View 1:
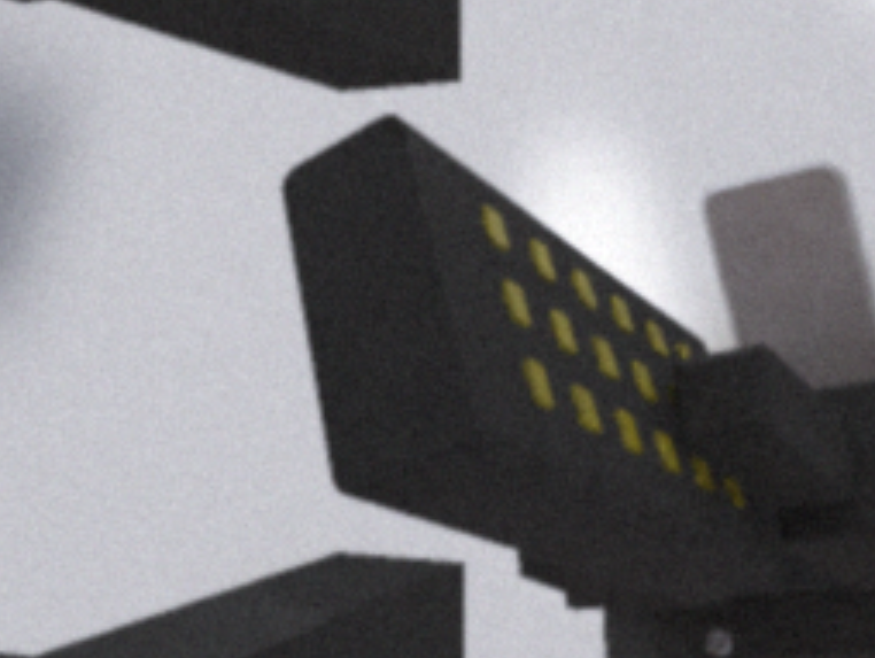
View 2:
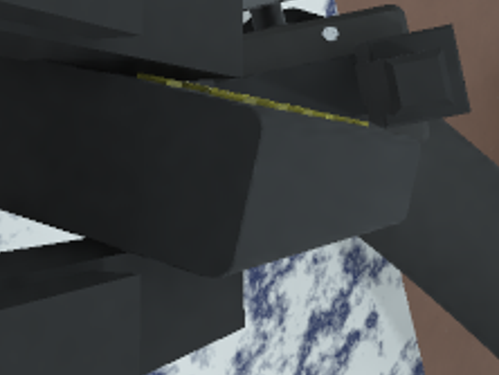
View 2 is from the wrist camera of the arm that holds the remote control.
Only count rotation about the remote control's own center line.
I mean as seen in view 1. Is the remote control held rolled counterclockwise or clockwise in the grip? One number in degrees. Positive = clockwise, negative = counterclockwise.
-13
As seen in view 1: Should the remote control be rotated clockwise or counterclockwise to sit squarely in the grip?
Clockwise
